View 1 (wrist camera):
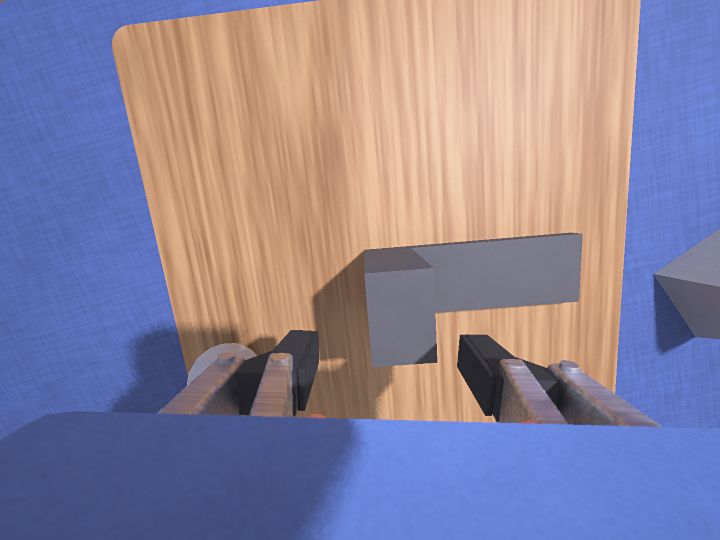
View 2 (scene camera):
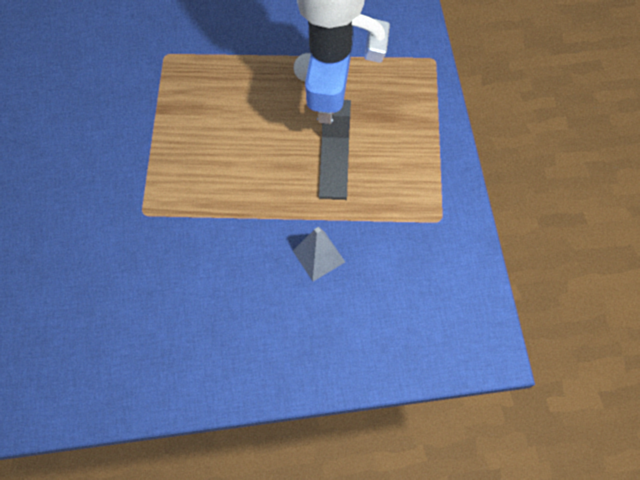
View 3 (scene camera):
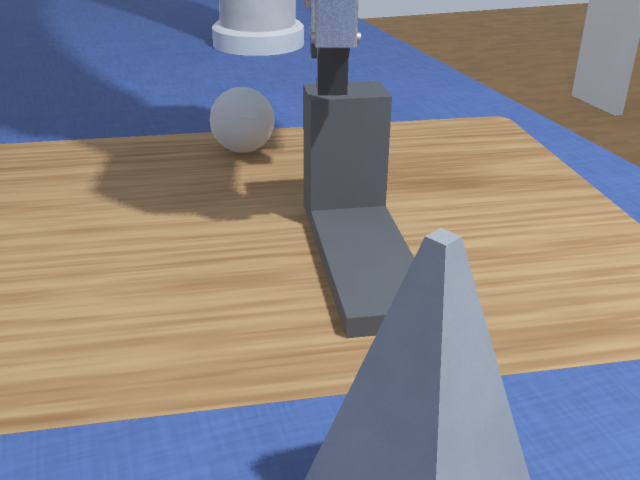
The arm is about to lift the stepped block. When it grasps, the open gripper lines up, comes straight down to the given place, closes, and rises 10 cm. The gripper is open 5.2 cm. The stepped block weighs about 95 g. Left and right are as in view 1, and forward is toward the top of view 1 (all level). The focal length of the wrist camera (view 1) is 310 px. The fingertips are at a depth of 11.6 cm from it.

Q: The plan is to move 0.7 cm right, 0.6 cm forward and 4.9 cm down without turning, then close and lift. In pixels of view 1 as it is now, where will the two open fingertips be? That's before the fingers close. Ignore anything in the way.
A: (346, 296) and (444, 298)

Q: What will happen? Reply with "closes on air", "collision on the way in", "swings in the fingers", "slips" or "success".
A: success
